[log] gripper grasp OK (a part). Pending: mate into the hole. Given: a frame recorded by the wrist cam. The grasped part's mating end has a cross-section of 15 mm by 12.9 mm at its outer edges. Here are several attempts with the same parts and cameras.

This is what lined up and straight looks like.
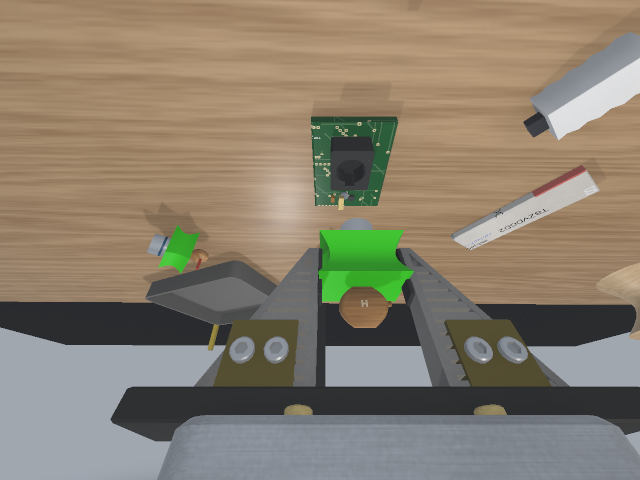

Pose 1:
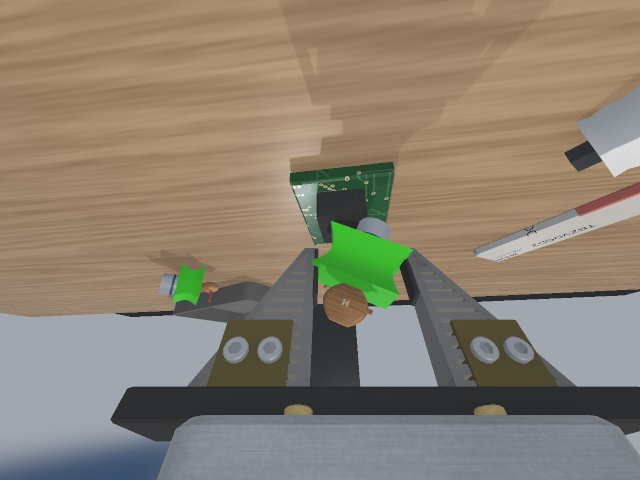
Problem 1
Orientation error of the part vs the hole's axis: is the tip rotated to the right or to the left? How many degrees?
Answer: 24.5° right

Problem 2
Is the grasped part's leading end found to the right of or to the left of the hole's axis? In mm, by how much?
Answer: 13 mm right

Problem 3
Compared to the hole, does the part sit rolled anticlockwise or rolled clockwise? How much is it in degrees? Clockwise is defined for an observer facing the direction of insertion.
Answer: 5.1° clockwise
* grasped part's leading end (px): [375, 226]
